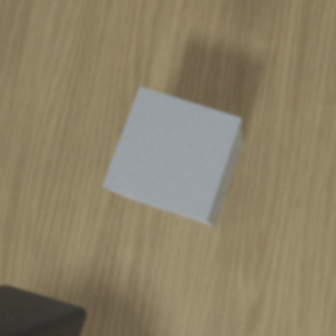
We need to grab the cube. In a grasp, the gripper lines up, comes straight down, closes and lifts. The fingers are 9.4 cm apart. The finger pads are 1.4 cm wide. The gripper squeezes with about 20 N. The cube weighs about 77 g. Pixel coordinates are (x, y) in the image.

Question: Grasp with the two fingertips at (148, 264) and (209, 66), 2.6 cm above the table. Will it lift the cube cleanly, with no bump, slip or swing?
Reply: Yes
